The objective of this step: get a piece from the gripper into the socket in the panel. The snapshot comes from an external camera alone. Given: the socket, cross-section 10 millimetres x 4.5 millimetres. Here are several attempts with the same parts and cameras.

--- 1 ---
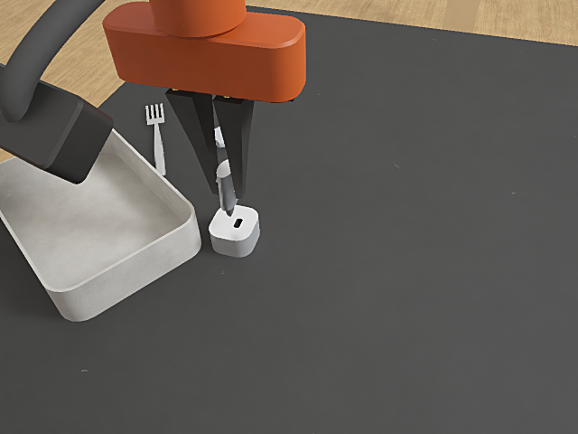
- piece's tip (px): [230, 214]
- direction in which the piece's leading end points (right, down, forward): [-0.01, 0.69, 0.72]

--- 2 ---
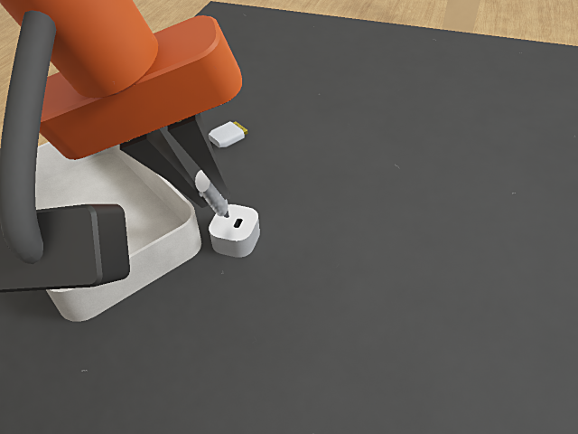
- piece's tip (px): [227, 215]
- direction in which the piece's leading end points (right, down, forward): [0.28, 0.52, 0.81]

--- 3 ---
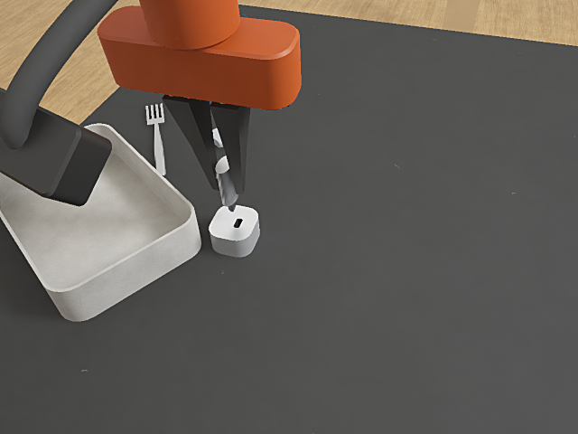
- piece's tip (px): [233, 209]
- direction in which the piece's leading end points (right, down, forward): [0.05, 0.69, 0.72]

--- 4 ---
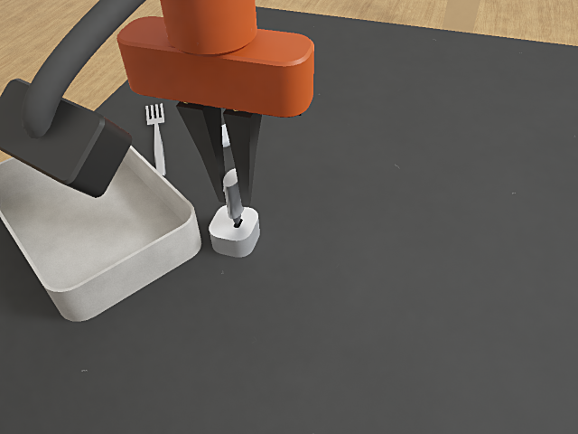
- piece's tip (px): [237, 221]
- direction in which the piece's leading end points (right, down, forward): [0.02, 0.70, 0.72]

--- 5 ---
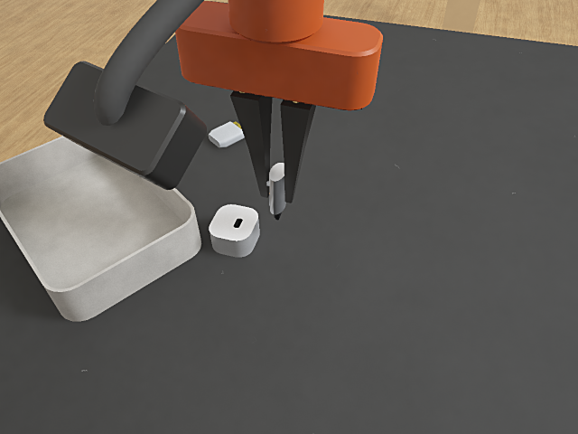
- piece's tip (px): [278, 217]
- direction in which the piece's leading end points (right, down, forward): [-0.01, 0.69, 0.72]
